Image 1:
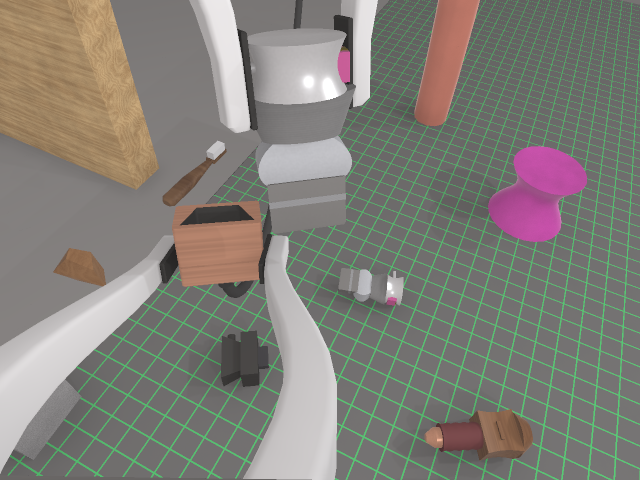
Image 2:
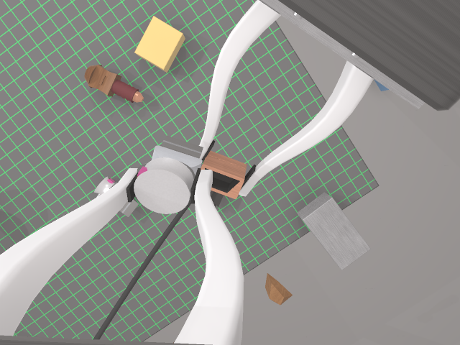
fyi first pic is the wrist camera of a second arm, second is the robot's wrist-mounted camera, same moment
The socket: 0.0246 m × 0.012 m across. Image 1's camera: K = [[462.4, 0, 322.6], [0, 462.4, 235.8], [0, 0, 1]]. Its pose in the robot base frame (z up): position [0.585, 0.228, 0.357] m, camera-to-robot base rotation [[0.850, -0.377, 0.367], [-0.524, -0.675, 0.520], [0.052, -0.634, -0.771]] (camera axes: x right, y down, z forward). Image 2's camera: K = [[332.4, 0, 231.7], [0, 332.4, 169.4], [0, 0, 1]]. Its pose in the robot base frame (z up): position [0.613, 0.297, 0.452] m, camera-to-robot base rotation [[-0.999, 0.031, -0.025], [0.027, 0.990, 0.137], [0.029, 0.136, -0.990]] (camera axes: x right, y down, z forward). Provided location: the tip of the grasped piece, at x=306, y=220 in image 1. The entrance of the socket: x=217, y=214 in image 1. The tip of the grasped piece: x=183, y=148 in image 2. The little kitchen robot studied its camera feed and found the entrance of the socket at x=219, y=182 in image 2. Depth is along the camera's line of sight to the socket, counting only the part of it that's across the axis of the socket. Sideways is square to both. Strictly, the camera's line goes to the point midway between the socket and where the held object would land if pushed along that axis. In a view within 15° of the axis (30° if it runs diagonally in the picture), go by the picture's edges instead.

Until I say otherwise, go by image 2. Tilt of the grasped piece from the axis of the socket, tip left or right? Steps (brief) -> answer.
Tip at x=183, y=148
50 mm back along its center line: x=164, y=186
If it were straight, that would be at x=158, y=187
The difference has a component of 5.3 px right
At about 2.07 px/mm, that's 5.3 / 2.07 = 2.6 mm
Its tail end leans asin(2.6 / 50) = 3° that way, so its tip points left
=> Left
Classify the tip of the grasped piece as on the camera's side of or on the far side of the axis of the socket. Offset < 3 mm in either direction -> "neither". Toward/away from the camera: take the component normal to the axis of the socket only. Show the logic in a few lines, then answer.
Image 2: tip at x=183, y=148, socket at x=219, y=182
Image 1: tip at x=306, y=220, socket at x=217, y=214
Let g be the gap along the axis, d the offset away from image 2's camera, and s the offset to the right in image 2
s ≈ -29.9 mm
In image 2 it looks -13.1 mm out along the axis: 0.49 g + 0.87 d + 0.12 s = -13.1
In image 1 it looks -5.0 mm out along the axis: 0.88 g + 0.46 d + 0.07 s = -5.0
Solving: g = 3.4 mm, d = -12.9 mm
=> Camera's side
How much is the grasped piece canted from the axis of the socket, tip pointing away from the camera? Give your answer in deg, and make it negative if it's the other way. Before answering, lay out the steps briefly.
Tip at x=183, y=148
50 mm back along its center line: x=164, y=186
If it were straight, that would be at x=158, y=187
The difference has a component of 2.6 px towards the camera
At about 1.72 px/mm, that's 2.6 / 1.72 = 1.5 mm
Its tail end leans asin(1.5 / 50) = 2° that way, so its tip points away from the camera
=> +2
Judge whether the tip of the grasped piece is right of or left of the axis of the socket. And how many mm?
29.9 mm left
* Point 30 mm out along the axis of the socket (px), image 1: x=207, y=129
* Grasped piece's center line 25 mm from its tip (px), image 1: x=302, y=148
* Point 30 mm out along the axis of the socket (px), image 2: x=212, y=206
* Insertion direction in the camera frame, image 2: [0.11, -0.43, 0.90]
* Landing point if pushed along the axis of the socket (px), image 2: x=184, y=147
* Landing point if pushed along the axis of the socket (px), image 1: x=306, y=228
